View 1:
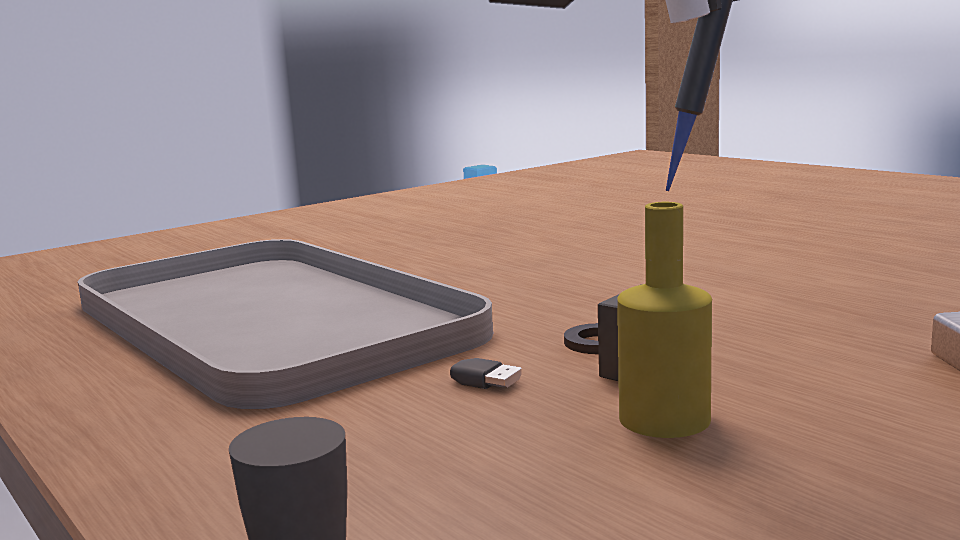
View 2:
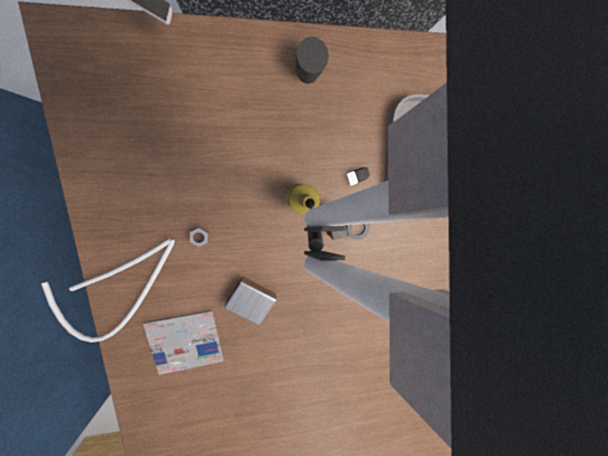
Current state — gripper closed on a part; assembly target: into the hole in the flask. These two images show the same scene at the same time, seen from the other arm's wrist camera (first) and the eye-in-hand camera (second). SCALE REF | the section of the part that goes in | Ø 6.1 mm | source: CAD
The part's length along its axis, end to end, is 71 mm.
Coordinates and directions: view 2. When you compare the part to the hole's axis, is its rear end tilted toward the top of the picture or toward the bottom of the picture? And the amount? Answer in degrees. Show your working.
Leading end at (310, 205)
50 mm back along its center line: (314, 231)
If it were straight, that would be at (323, 213)
The difference has a component of 18.0 px toward the bottom of the picture
At about 1.47 px/mm, that's 18.0 / 1.47 = 12.2 mm
Its rear end leans asin(12.2 / 50) = 14° that way, so its leading end points toward the top of the picture
So: Down, 14°

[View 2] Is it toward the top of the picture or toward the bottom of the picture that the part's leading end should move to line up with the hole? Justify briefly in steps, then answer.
Leading end at (310, 205), hole at (309, 203)
Gap along the axis ≈ 4.6 mm
Pushed straight in, it lands at (309, 204)
Its miss has a component of 1.7 px toward the bottom of the picture
Scale that way ≈ 1.12 px/mm
Offset = 1.7 / 1.12 = 1.5 mm
So: Up

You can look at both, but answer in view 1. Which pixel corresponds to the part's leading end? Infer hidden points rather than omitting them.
(667, 190)

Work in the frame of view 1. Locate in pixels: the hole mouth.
(663, 204)

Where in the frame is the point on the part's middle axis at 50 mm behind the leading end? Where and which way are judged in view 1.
(706, 42)

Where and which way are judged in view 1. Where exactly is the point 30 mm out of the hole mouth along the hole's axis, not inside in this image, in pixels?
(663, 115)

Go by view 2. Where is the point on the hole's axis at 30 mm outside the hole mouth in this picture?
(316, 206)

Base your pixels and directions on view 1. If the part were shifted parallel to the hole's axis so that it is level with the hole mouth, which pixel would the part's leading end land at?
(667, 204)
